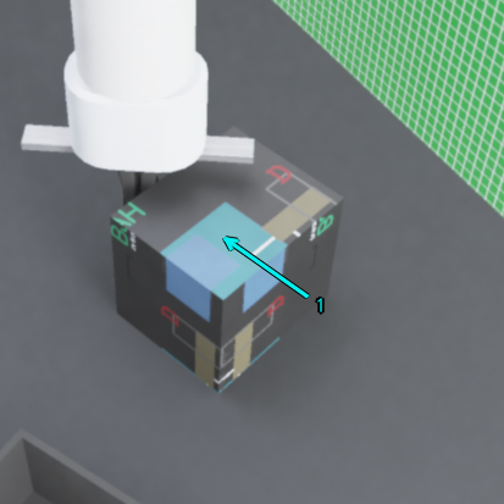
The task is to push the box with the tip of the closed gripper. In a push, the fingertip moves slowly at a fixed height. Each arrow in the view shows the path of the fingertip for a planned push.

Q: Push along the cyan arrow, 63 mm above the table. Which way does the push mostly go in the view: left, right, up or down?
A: left

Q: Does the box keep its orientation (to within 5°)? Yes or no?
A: Yes
